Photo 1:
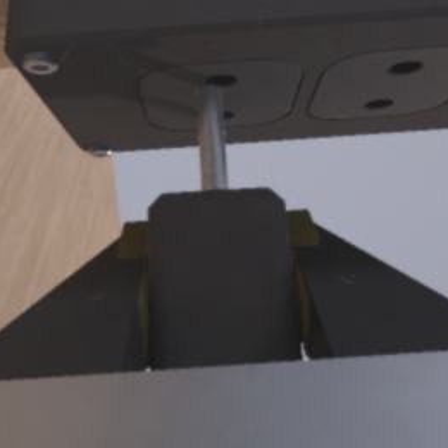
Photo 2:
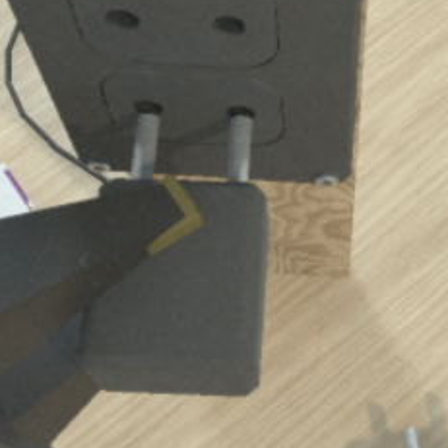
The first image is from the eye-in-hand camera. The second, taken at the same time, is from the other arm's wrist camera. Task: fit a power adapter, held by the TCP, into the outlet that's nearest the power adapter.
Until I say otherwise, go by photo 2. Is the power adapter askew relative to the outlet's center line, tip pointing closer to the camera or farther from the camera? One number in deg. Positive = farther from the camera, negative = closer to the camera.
0
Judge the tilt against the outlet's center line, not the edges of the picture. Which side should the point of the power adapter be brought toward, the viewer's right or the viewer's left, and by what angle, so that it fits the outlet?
The viewer's right, 2°
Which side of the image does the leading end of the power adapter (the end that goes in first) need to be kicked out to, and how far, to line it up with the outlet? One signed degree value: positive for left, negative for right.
-2°
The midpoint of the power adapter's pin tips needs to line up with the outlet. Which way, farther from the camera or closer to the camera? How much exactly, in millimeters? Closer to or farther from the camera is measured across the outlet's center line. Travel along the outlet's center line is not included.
Closer, 1.9 mm
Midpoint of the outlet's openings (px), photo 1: (219, 100)
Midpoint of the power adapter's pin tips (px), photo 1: (209, 103)
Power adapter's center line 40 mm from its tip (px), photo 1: (225, 348)
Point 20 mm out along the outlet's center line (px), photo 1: (229, 211)
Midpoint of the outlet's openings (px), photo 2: (194, 110)
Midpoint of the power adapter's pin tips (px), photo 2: (195, 117)
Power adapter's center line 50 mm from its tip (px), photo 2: (172, 354)
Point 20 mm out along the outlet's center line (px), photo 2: (182, 200)
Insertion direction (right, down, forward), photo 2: [0.07, -0.90, 0.42]
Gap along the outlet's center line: 0.5 mm
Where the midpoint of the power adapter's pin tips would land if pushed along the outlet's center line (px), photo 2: (195, 115)
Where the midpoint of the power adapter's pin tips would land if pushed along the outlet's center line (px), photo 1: (209, 100)
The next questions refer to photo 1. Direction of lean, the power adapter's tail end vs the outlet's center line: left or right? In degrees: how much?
Left, 1°
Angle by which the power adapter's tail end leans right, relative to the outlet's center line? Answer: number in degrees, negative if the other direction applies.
-1
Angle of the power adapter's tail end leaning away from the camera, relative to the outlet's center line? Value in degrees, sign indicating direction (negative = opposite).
2
